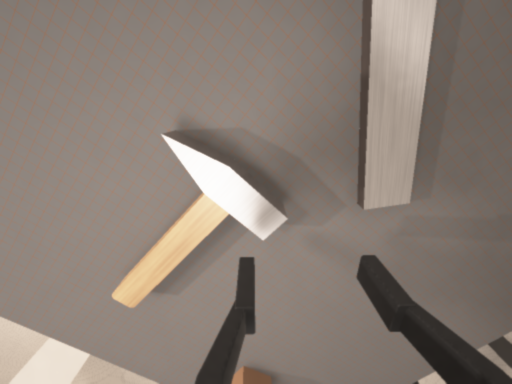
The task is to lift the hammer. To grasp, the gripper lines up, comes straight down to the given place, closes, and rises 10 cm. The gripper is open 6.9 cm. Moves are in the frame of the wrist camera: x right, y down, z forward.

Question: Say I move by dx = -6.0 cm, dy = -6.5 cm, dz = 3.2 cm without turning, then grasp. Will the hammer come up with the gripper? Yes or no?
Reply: Yes

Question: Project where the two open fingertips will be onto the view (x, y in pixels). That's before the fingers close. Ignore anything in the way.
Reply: [182, 174] and [266, 173]

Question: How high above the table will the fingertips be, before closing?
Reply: 1.5 cm
